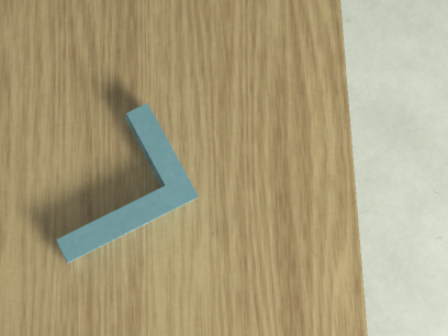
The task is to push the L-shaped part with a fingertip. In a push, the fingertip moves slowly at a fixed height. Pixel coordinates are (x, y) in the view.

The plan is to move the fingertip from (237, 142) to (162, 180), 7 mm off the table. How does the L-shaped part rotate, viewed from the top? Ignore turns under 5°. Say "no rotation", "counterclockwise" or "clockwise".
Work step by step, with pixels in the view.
In the view, it goes mostly left.
The center of mass is at (137, 192).
The push's line passes through the center of mass.
Pushing left, through the center of mass, slides it with almost no turn.
Answer: no rotation
